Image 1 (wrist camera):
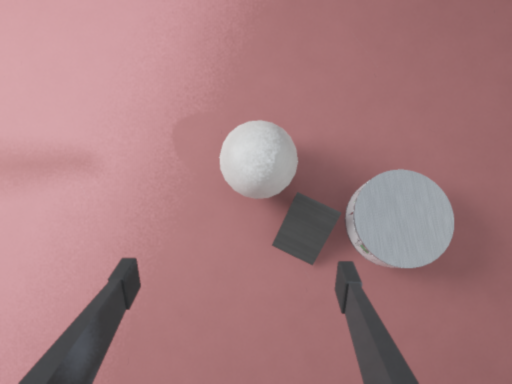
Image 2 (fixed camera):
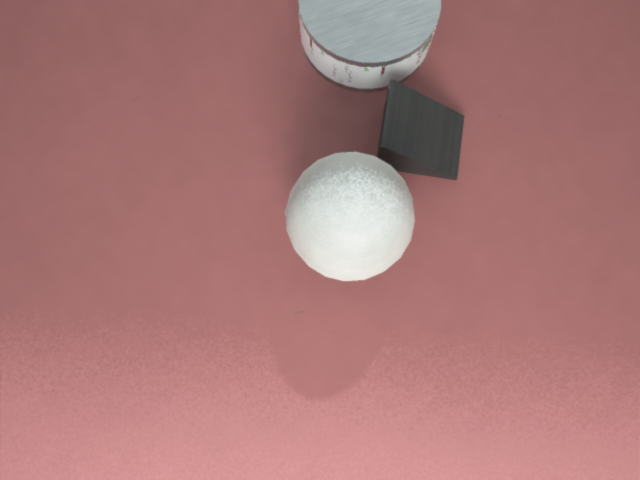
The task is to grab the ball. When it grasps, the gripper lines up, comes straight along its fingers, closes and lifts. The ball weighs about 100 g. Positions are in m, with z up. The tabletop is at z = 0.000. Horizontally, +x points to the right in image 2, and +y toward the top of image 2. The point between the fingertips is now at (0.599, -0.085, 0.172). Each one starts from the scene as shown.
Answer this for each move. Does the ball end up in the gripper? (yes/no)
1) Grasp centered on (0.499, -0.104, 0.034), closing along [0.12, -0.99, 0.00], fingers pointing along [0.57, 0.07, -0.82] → yes
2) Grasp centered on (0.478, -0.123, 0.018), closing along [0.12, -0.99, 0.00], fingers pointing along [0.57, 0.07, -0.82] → no
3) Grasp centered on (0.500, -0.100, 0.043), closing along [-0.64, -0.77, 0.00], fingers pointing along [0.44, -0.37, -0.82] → yes
